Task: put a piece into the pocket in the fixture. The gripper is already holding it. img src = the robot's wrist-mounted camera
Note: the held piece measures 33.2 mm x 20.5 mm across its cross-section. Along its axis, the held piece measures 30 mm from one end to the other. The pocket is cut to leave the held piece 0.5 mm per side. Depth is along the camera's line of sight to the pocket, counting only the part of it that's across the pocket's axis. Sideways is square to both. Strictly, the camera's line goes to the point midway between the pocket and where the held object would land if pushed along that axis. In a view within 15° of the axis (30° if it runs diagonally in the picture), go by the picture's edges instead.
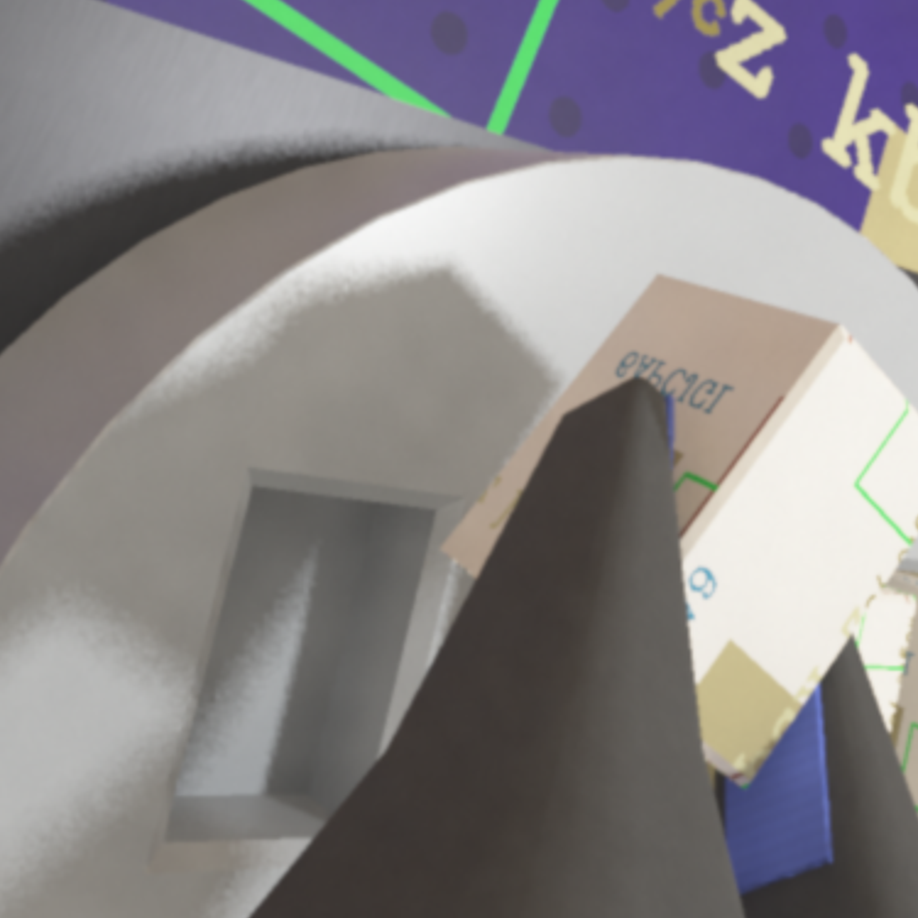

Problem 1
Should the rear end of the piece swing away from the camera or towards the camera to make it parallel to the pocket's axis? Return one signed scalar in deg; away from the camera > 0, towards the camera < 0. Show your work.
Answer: If it were straight, the piece would be seen about 40° from end-on
It's seen about 35° from end-on
Its rear end leans 40 - 35 = 5° towards the camera, so its leading end points away from the camera
Answer: 5
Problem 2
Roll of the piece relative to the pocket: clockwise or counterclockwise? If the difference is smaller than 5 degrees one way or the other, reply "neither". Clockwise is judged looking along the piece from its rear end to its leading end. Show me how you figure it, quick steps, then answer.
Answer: Across its leading end, its midline runs from x=512, y=598 to x=708, y=342
Matched to the pocket, that would run from x=570, y=623 to x=656, y=311
So it's rolled about 27° clockwise
Answer: clockwise
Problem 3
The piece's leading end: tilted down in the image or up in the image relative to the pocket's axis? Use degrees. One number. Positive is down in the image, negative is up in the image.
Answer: -6
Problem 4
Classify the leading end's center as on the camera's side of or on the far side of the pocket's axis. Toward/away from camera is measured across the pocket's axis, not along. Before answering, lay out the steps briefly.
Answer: Leading end at x=613, y=466, pocket at x=316, y=672
Gap along the axis ≈ 19.4 mm
Pushed straight in, it lands at x=504, y=431
Its miss has a component of 64.6 px away from the camera
Scale that way ≈ 7.98 px/mm
Offset = 64.6 / 7.98 = 8.1 mm
Answer: far side
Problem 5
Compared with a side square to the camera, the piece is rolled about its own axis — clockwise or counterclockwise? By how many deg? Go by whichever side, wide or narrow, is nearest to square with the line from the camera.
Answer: clockwise, 14 degrees
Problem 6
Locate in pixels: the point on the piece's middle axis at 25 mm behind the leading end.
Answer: x=765, y=543
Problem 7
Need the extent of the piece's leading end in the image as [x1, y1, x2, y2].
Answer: [447, 283, 760, 649]
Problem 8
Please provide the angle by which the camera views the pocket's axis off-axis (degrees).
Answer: 33 degrees
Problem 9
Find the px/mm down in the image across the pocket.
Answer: 10.7
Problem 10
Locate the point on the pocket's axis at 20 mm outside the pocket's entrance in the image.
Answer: x=418, y=740
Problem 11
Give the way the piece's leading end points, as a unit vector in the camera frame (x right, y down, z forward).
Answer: [-0.53, -0.11, 0.84]
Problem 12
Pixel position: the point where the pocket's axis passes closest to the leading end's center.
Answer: x=414, y=738
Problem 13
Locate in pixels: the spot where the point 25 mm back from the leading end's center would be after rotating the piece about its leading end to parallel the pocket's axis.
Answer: x=792, y=523
